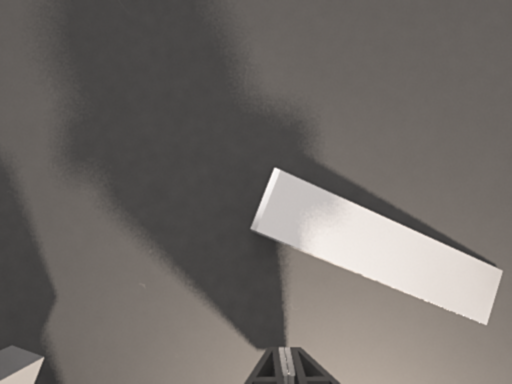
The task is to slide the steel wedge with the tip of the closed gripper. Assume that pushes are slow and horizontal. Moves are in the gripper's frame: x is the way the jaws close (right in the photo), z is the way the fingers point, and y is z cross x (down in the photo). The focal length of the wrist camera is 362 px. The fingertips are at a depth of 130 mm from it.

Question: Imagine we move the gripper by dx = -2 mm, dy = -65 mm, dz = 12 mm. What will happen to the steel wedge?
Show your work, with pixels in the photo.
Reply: The push goes from (284, 368) to (275, 186).
In the photo, it goes mostly up.
The center of mass is at (349, 238).
The push's line passes left of the center of mass.
Pushing up, left of the center of mass, turns it clockwise.
Answer: It slides, and turns clockwise by about 30° (seen from above).
